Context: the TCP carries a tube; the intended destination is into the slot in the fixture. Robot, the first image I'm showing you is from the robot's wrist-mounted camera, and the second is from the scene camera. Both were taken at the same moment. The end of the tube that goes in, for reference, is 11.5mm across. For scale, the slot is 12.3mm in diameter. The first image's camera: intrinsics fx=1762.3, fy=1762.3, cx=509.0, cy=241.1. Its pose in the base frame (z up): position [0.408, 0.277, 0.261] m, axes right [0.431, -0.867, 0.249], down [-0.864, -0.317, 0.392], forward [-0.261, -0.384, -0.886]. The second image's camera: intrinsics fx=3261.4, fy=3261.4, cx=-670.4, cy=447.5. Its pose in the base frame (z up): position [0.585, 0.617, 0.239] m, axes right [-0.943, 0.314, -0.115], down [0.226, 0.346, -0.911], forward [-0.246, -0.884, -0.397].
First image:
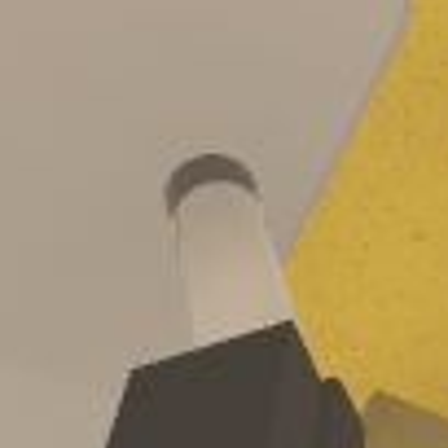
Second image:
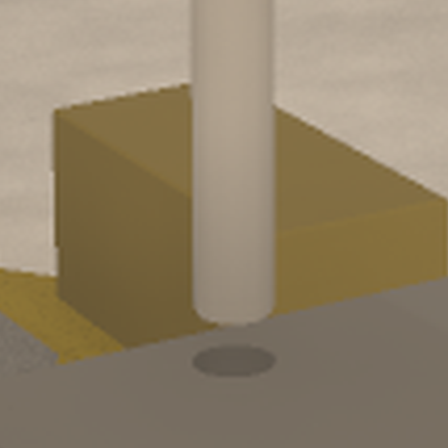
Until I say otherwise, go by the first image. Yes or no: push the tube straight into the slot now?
Yes. It's lined up and straight, so slide it straight in.
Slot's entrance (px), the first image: [211, 197]
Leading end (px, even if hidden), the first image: [217, 220]
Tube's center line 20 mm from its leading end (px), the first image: [234, 285]
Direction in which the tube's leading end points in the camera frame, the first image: [-0.25, -0.39, 0.89]
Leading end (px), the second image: [233, 311]
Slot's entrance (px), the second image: [234, 361]
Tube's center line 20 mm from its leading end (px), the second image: [233, 184]
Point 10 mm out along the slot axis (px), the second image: [233, 298]
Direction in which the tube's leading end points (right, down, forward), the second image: [0.11, 0.91, 0.40]
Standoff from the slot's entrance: 8.0 mm
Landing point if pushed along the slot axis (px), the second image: [234, 361]
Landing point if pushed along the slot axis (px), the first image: [211, 197]
